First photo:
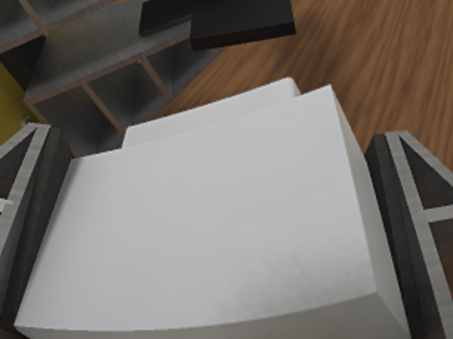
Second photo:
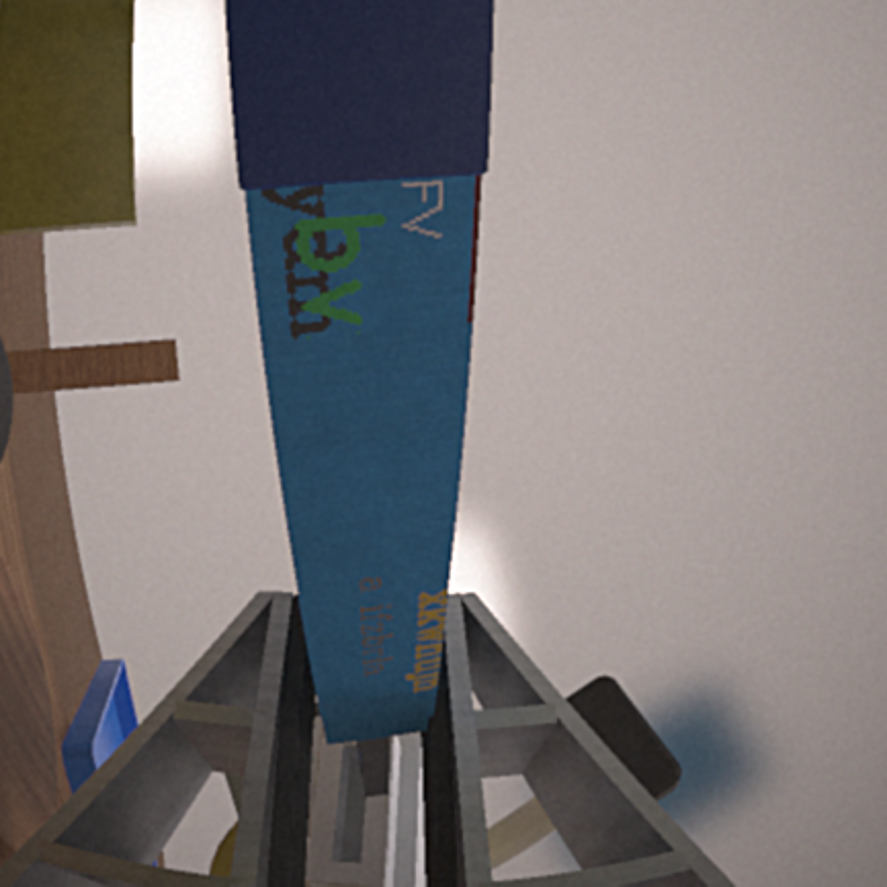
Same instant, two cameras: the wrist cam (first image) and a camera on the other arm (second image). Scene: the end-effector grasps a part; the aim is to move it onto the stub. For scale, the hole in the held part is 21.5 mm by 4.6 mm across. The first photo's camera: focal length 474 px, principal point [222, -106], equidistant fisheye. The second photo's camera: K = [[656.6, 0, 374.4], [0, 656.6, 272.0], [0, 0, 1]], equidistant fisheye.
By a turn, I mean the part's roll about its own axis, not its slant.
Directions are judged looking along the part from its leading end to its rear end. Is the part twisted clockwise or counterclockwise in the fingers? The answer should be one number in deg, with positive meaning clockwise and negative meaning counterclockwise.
26
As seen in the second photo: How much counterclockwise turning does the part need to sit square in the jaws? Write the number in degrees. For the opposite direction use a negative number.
26
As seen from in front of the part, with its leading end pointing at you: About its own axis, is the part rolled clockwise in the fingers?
Yes
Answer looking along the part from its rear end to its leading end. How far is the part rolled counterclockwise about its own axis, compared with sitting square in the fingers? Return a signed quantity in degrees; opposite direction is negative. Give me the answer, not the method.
26
